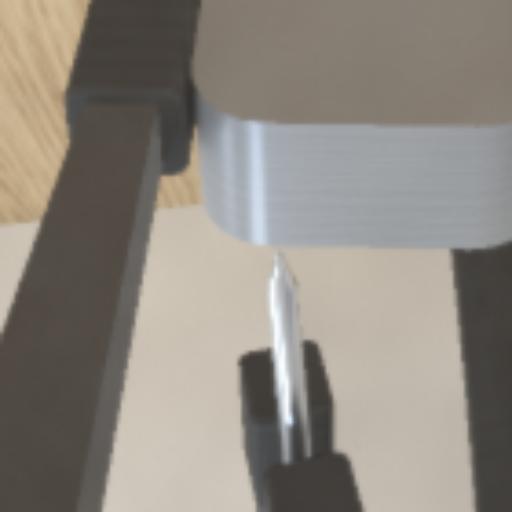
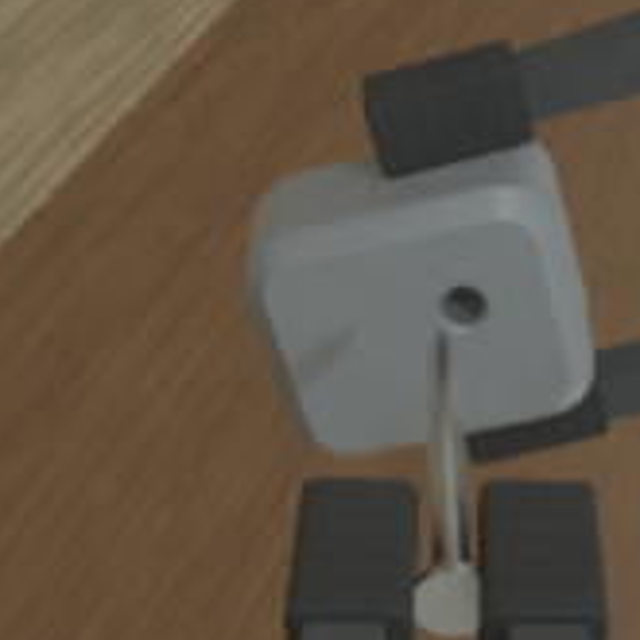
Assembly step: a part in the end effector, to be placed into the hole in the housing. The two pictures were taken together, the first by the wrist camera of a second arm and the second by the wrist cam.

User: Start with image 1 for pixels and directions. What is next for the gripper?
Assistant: Tilt the part's tail end 2° left, pivoting on its tip. Move the part 5.7 mm right and 1.0 mm toward the camera. Then guide it straight in.
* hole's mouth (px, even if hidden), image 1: [342, 161]
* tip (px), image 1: [278, 252]
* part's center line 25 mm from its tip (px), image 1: [294, 425]
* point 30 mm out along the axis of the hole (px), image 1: [341, 378]
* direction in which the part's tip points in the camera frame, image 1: [-0.03, -0.82, -0.57]
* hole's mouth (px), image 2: [462, 309]
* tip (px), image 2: [440, 328]
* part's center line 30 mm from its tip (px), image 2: [450, 541]
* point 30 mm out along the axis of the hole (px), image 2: [462, 489]
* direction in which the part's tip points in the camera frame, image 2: [-0.03, -0.54, 0.84]
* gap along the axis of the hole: 12.7 mm
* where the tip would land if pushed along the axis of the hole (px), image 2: [441, 261]
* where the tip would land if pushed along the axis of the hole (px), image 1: [275, 154]

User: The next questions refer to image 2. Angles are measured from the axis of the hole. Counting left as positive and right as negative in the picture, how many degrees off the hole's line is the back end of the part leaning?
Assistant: -2°

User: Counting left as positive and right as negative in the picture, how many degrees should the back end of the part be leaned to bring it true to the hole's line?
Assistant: 2°
